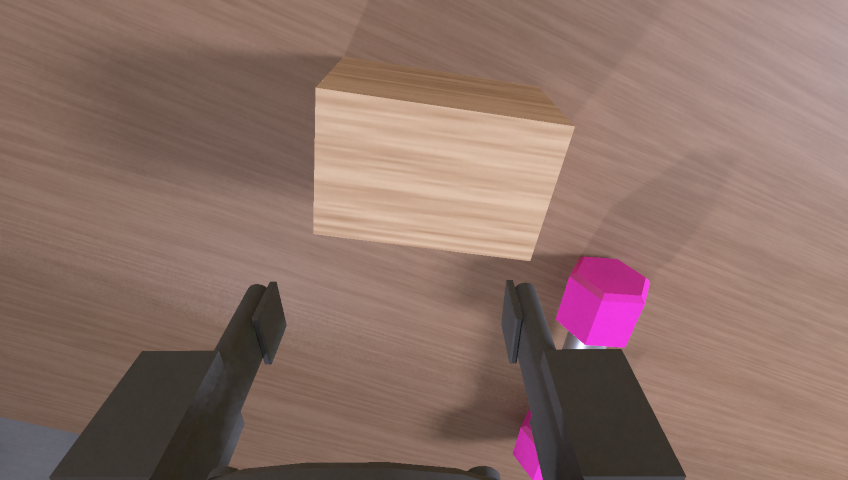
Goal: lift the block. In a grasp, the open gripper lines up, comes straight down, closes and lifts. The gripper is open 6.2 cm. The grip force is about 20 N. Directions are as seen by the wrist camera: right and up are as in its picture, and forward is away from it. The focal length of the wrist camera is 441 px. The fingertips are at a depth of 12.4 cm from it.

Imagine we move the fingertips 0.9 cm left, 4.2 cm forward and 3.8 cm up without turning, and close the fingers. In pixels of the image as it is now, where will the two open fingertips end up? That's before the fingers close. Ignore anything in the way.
(292, 185) and (457, 184)

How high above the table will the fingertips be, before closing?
7.1 cm

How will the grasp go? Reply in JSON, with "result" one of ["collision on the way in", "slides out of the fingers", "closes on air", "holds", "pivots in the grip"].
{"result": "closes on air"}

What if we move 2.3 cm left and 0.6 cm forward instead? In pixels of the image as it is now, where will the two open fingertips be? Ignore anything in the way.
(213, 300) and (422, 299)

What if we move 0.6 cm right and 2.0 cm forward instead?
(319, 294) and (510, 293)

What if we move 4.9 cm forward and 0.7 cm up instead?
(322, 267) and (480, 266)

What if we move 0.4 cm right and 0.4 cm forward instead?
(300, 301) and (514, 300)

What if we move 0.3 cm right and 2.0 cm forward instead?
(312, 294) and (502, 293)

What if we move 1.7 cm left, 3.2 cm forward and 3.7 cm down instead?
(264, 395) and (440, 395)

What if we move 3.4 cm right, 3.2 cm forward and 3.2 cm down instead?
(408, 380) and (583, 379)

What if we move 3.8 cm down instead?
(282, 438) and (503, 438)
